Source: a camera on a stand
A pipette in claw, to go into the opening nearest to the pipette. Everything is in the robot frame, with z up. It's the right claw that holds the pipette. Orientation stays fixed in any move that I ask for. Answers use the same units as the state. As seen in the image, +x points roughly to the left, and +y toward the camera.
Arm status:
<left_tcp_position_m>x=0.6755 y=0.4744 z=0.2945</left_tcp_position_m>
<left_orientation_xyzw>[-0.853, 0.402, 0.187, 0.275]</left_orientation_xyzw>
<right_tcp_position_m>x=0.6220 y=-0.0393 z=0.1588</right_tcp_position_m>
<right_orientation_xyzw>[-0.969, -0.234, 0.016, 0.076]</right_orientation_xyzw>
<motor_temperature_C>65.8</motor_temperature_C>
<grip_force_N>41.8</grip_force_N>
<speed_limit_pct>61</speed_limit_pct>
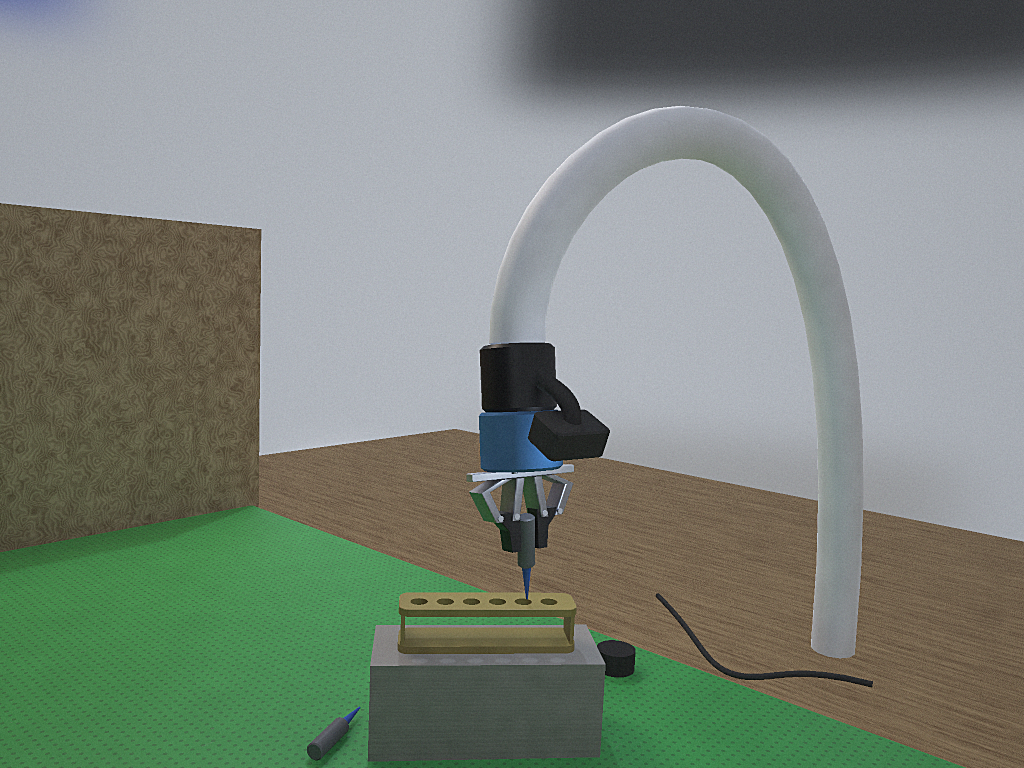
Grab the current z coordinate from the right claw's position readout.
0.1588 m

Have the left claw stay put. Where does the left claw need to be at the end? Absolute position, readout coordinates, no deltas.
x=0.6755 y=0.4744 z=0.2945
